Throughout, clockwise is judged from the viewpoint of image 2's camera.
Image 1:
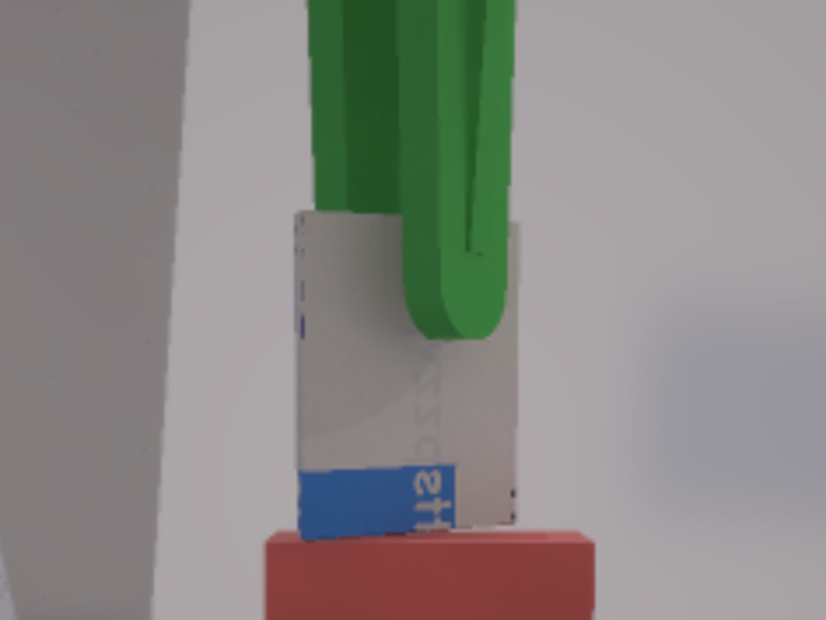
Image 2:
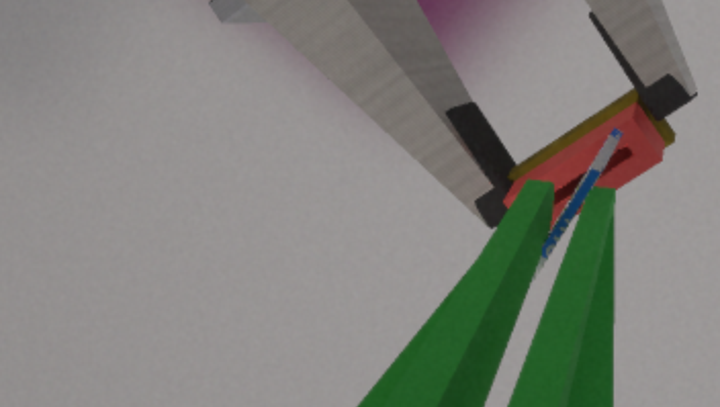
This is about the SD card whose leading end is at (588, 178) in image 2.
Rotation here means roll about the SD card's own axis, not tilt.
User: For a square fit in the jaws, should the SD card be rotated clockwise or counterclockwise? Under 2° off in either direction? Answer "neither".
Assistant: counterclockwise
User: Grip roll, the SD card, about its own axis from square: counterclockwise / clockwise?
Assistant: clockwise
